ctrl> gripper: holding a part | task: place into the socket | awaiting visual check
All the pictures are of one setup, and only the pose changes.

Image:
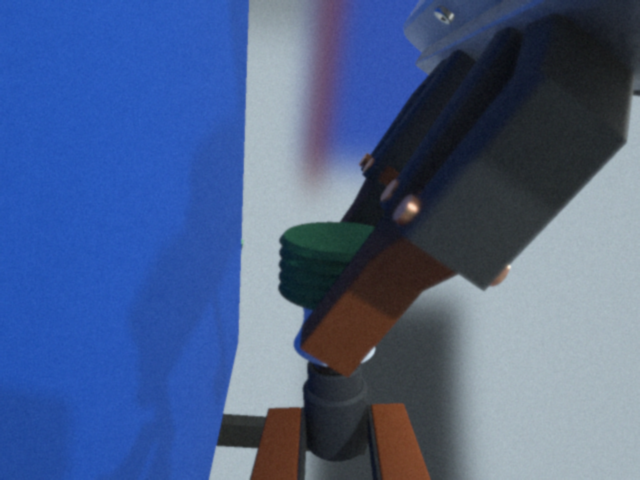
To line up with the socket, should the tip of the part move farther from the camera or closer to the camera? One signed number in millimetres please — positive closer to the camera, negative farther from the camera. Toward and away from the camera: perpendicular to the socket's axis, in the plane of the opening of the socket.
-4.5
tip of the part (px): [332, 362]
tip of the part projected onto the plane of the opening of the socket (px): [333, 372]

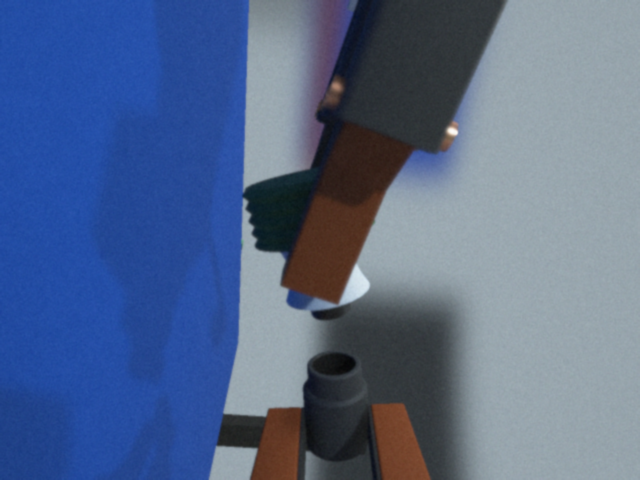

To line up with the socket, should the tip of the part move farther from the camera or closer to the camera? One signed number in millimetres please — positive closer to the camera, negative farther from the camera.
-5.3
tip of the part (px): [331, 311]
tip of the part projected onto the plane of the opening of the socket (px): [334, 374]

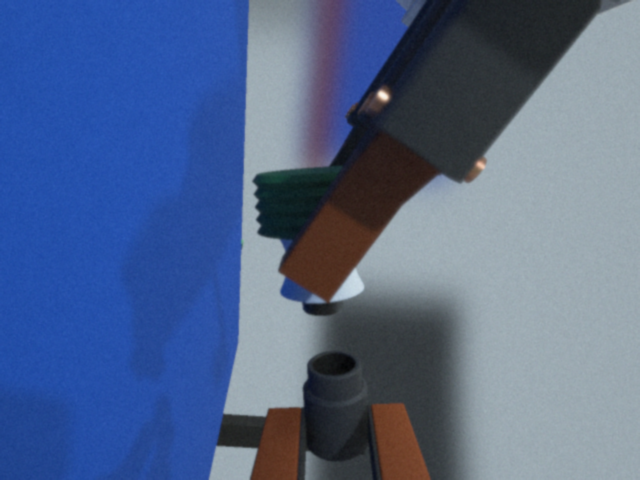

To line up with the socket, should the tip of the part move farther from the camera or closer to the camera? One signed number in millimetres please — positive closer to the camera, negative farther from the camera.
-4.7
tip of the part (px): [323, 308]
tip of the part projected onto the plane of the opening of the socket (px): [326, 373]

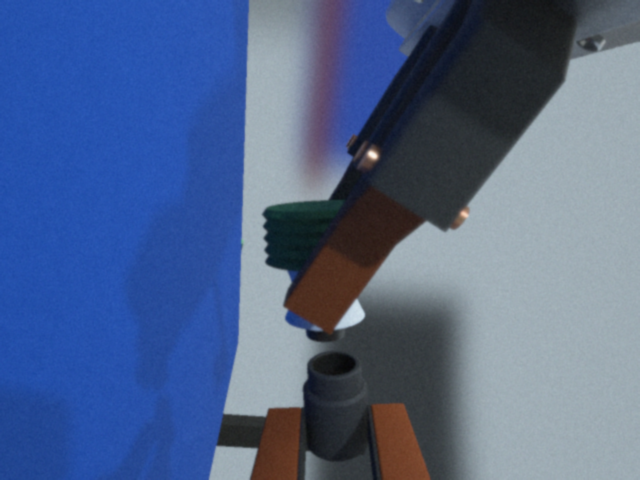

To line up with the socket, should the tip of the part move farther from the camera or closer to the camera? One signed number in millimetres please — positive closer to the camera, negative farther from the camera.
-0.9
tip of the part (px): [325, 334]
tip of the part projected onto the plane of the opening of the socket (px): [327, 365]

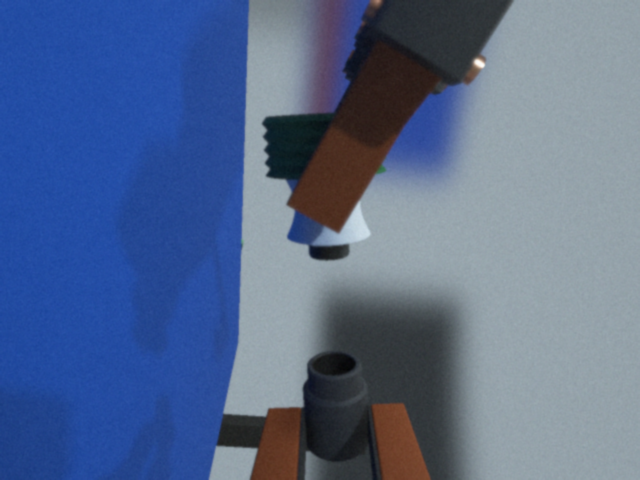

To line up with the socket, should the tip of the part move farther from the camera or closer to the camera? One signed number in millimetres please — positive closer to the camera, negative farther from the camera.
0.0
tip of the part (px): [329, 254]
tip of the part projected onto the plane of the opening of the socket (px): [333, 363]
